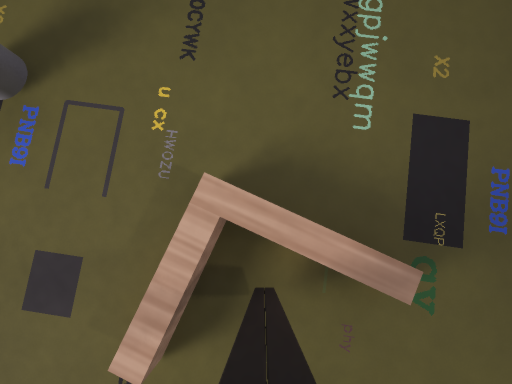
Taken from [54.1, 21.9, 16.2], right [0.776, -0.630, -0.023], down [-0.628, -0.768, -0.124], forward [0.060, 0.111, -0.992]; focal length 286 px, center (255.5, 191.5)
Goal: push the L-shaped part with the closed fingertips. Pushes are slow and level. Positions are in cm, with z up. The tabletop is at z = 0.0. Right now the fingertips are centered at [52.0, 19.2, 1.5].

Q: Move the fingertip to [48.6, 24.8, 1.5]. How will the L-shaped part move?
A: It slides, and turns clockwise by about 10° (seen from above).
